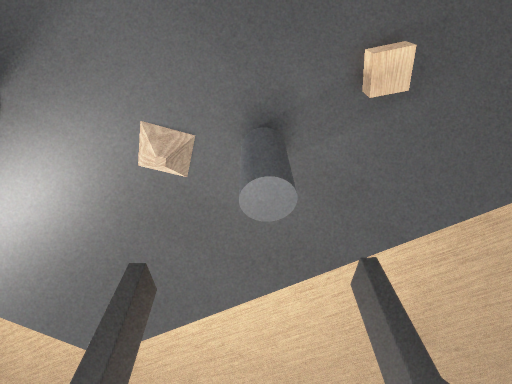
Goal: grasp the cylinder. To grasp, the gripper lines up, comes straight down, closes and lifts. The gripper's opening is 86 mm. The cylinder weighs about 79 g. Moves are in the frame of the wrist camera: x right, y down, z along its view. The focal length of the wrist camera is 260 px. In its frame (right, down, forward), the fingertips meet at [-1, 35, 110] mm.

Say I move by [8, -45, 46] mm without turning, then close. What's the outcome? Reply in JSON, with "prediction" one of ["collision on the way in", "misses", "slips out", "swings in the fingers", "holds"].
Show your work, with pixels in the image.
Open fingertips: [196, 176] and [339, 173]
Their height above the table: 77 mm
Way in: clear.
Between the pads: nothing. They close 4 mm short of it.
Answer: {"prediction": "misses"}

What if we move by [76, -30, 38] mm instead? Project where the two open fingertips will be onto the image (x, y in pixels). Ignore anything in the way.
[313, 202] and [463, 199]

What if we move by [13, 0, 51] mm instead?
[206, 249] and [344, 246]

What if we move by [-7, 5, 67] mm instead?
[181, 252] and [308, 249]
